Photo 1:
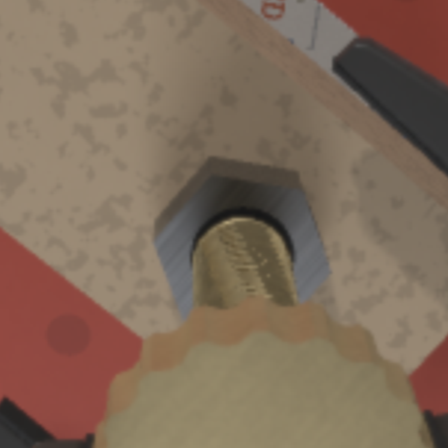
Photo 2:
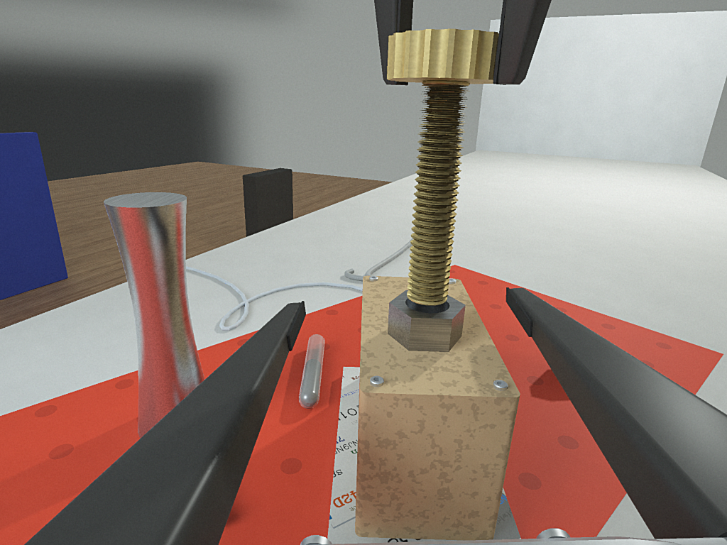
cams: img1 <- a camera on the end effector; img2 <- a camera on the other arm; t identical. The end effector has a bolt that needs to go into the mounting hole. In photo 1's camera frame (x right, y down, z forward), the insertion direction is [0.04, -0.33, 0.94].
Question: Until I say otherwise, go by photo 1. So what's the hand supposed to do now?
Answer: It's lined up and straight, so push it straight in.
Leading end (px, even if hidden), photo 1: [241, 263]
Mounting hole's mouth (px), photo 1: [242, 257]
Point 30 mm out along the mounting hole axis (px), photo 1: [249, 315]
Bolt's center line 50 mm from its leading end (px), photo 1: [252, 371]
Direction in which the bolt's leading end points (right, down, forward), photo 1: [0.04, -0.33, 0.94]
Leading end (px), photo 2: [426, 297]
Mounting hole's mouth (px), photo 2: [427, 303]
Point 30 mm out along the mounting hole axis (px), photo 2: [434, 228]
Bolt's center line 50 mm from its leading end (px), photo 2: [438, 165]
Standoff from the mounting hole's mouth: 3 mm
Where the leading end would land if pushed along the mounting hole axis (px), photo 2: [426, 303]
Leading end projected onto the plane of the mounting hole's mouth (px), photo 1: [241, 259]
